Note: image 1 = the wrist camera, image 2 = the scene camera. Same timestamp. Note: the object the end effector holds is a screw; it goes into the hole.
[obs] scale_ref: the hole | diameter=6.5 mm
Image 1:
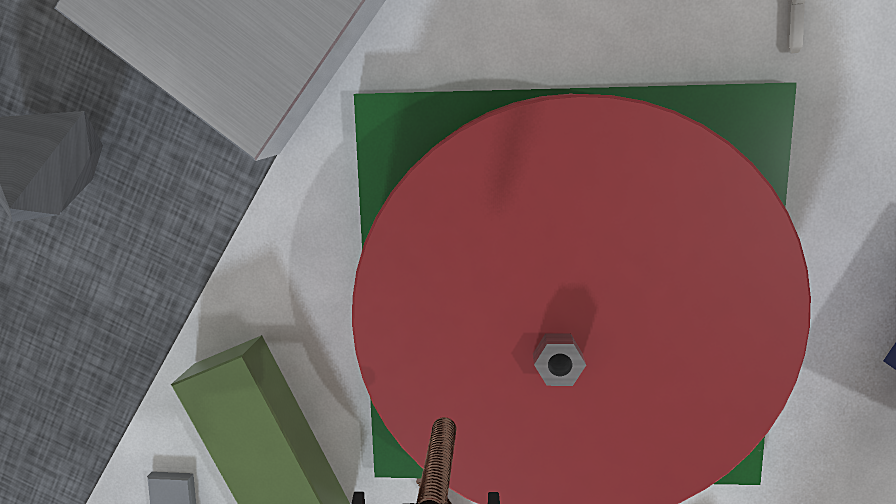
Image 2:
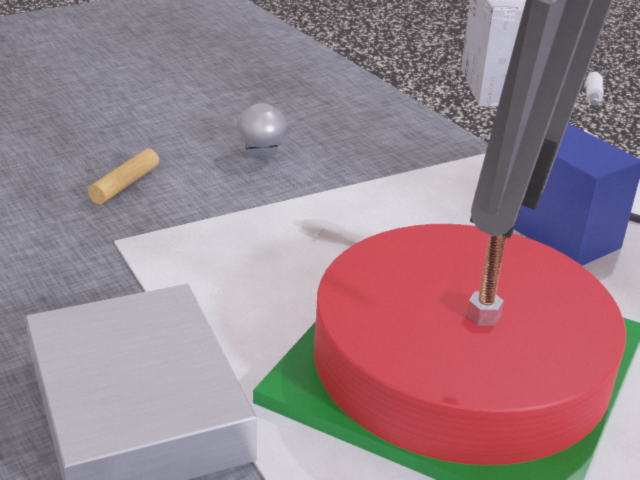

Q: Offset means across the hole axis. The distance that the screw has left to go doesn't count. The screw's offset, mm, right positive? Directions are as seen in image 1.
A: -29.3 mm
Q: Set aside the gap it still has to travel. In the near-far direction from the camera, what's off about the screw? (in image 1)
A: It's too far from the camera.
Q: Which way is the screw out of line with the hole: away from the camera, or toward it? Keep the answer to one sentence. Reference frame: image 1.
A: It is out of line away from the camera.
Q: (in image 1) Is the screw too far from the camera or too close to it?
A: Too far from the camera, by 7.2 mm.
